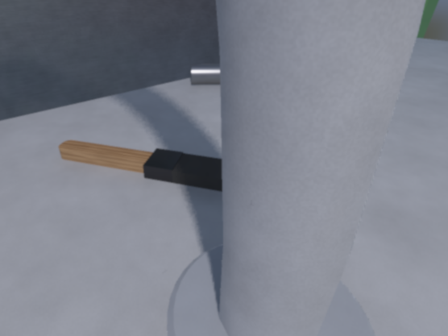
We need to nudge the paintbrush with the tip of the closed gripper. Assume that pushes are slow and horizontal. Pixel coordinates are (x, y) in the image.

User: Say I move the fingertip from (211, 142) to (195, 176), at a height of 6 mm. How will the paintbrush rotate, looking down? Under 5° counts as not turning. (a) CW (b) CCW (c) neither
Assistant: a
